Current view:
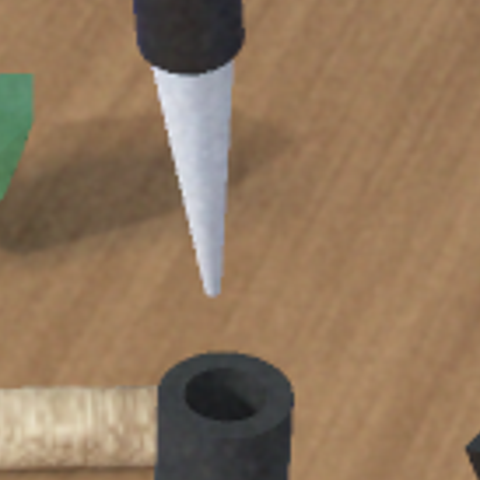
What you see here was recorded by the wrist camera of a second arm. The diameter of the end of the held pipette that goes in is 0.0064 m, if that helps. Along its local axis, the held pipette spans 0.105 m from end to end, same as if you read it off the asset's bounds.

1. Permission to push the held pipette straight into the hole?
No. Swing the held pipette's tail end 5° right and 11° away from the camera, pivoting on its bottom. Shift the held pipette 1.4 mm right and 0.8 mm away from the camera. Then push it straight in.
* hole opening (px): [225, 394]
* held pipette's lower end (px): [212, 290]
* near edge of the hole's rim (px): [224, 421]
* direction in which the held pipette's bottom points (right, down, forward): [0.02, 0.67, 0.74]
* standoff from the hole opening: 11.5 mm
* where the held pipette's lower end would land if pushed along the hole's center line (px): [208, 400]
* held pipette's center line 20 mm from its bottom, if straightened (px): [221, 86]
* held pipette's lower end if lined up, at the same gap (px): [230, 284]
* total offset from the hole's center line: 1.6 mm
